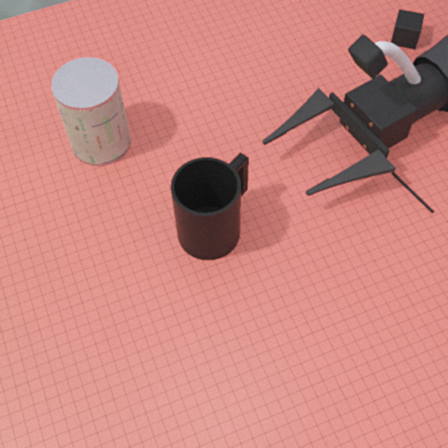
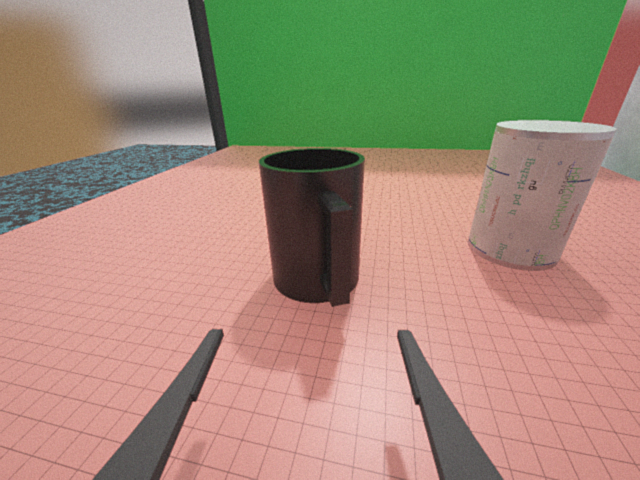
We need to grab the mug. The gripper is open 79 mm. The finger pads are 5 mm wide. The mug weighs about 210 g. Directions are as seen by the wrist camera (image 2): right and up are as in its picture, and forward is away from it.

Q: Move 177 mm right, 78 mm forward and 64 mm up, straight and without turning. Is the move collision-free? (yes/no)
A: yes
